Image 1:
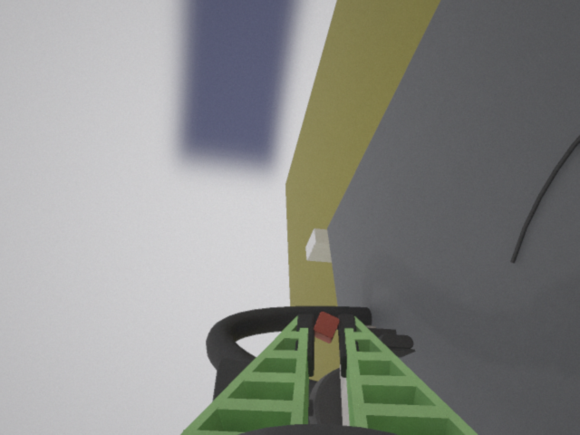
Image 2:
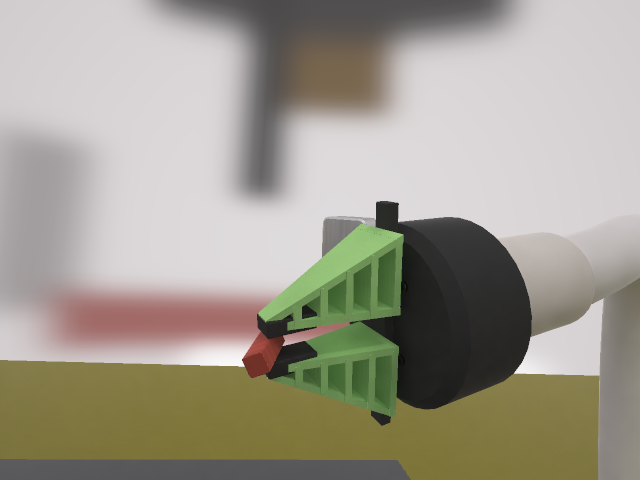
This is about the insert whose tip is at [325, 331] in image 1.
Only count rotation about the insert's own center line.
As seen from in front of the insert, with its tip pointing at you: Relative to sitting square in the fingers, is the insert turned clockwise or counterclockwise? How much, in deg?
Counterclockwise, 23 degrees

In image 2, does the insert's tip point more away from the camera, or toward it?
Toward

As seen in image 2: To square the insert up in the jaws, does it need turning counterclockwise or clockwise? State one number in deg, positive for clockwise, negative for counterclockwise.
23

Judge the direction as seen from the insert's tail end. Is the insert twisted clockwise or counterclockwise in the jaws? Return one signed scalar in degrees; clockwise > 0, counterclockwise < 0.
23

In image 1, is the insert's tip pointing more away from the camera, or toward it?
Away
